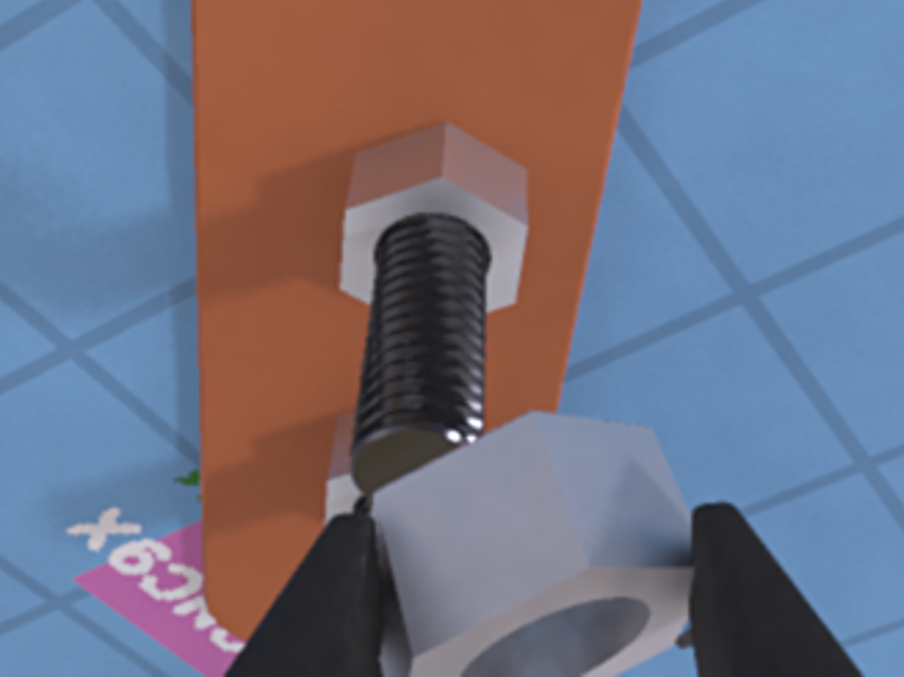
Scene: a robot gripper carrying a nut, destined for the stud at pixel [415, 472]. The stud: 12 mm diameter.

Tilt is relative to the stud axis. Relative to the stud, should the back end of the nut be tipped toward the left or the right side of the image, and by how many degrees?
Toward the left side, 18 degrees
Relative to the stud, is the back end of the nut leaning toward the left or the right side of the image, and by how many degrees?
Toward the right side, 18 degrees
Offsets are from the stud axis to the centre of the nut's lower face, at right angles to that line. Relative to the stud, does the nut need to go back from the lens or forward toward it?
Back from the lens, 16.5 mm.
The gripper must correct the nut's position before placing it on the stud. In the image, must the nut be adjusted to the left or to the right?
To the left
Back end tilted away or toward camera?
away
